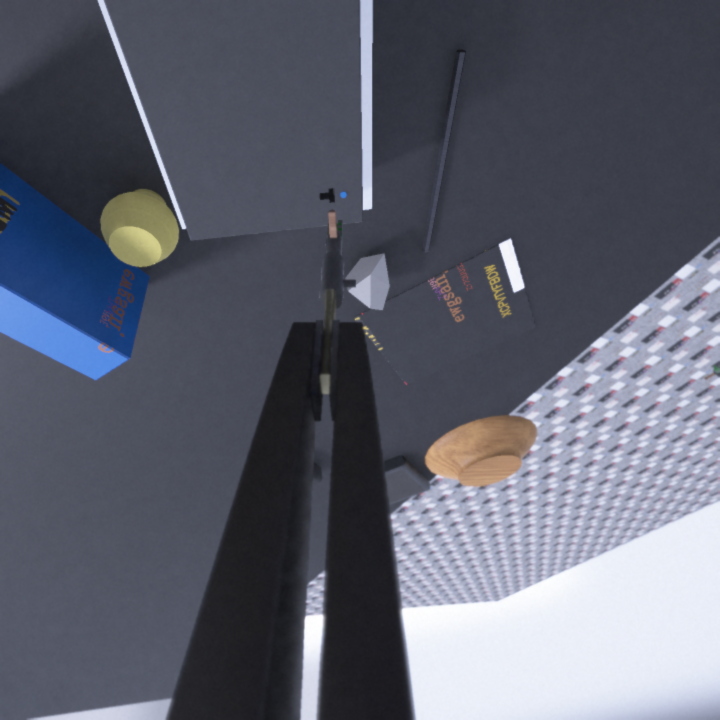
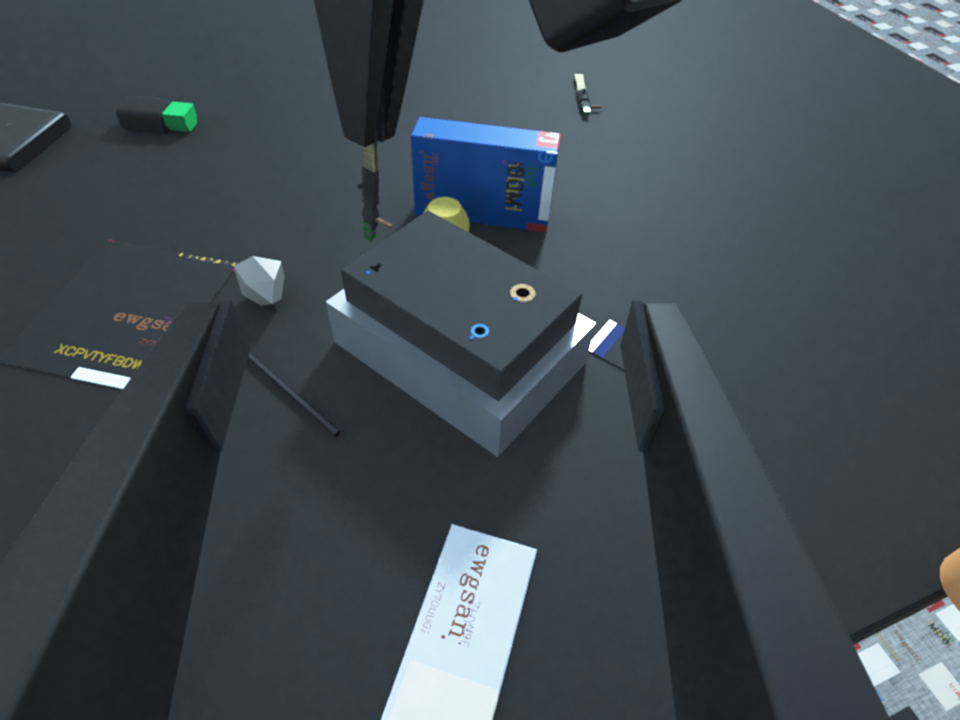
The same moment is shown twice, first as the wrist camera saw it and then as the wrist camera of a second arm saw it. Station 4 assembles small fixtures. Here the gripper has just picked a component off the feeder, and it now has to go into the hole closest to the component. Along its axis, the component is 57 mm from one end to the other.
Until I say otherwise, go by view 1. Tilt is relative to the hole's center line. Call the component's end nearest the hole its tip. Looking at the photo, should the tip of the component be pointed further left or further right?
It should be pointed further left.
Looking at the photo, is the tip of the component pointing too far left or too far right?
It's pointing too far right.
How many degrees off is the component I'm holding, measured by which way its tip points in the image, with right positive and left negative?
10°
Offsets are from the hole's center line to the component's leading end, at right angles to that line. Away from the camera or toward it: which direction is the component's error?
Away from the camera.
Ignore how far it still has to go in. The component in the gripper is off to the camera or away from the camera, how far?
Away from the camera, 1.0 mm.
